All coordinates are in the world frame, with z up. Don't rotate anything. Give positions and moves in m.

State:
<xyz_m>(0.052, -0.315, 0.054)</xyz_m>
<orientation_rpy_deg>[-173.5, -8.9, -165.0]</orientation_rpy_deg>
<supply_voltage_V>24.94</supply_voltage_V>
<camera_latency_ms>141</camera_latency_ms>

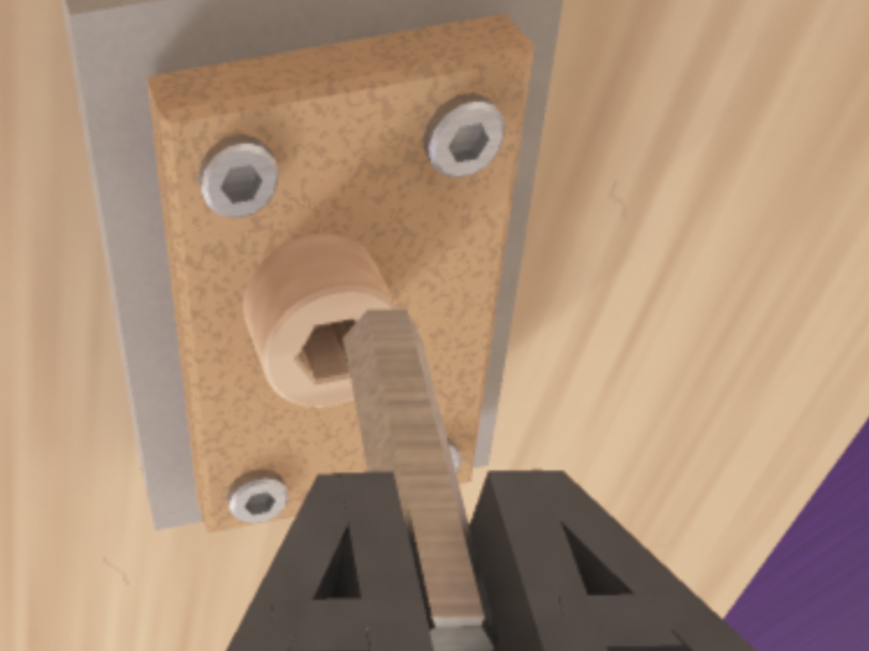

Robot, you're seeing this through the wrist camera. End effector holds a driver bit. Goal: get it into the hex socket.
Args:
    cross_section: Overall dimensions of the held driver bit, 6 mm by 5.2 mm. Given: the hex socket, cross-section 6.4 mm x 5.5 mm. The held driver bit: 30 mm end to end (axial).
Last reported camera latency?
141 ms
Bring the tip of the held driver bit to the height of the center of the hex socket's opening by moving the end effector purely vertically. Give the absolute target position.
(0.052, -0.315, 0.049)
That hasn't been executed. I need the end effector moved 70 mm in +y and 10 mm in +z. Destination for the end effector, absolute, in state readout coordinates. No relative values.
(0.052, -0.245, 0.064)
